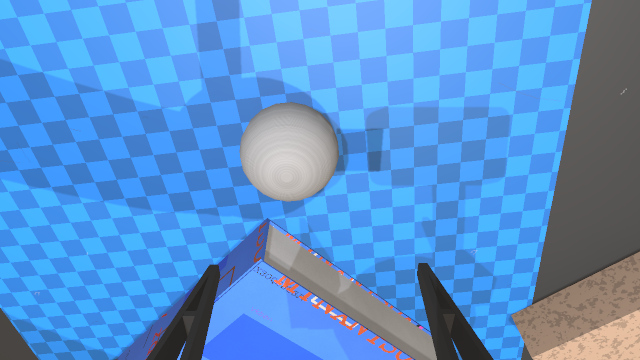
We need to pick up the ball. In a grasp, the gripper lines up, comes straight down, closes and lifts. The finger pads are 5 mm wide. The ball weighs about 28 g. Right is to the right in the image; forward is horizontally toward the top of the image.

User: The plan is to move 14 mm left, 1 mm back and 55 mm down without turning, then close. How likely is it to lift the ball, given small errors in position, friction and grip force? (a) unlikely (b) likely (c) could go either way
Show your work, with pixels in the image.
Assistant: Open fingertips: (212, 178) and (358, 177)
Their height above the table: 41 mm
Way in: clear.
The fingers overlap it by 3 mm from their tips.
They meet a corner or a slope.
That's too steep for friction to hold.
Answer: a

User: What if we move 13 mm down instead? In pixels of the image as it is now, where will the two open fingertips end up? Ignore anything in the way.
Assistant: (227, 241) and (409, 240)

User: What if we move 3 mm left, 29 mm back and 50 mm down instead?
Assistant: (242, 239) and (380, 238)

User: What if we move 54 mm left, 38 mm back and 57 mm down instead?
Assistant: (136, 243) and (267, 242)

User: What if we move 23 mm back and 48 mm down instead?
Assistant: (247, 231) and (389, 230)
